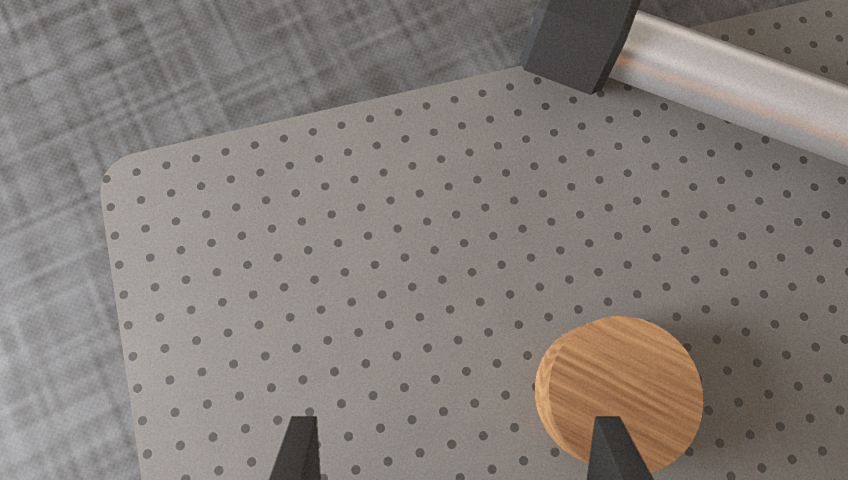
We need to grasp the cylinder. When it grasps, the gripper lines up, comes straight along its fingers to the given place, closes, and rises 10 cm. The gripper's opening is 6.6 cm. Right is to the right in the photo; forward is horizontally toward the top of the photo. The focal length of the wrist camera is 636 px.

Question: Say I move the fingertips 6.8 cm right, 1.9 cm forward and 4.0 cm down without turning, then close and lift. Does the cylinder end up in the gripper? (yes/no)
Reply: no

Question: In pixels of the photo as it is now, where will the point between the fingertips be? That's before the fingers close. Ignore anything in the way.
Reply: [663, 374]

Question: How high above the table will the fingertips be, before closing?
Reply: 1.9 cm
